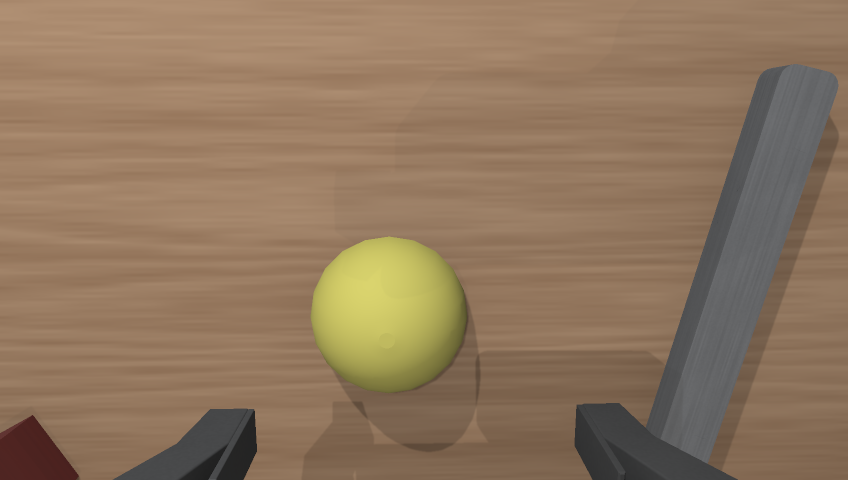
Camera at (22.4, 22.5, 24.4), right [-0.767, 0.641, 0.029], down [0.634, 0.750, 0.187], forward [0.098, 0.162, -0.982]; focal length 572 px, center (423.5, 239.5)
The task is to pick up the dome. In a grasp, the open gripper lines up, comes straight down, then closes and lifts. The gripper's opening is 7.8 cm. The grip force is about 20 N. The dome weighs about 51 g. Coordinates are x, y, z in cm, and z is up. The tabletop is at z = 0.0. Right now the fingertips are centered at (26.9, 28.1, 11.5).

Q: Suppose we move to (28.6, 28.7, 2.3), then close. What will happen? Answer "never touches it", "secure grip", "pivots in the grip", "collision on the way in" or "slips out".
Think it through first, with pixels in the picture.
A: Open fingertips: (293, 348) and (484, 346)
Their height above the table: 2.3 cm
Way in: clear.
The fingers overlap it by 1.2 cm from their tips.
They meet a corner or a slope.
That's too steep for friction to hold.
Answer: slips out

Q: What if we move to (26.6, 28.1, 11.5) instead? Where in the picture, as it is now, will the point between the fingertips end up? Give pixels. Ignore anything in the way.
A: (426, 419)

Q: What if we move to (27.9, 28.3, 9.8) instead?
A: (392, 422)
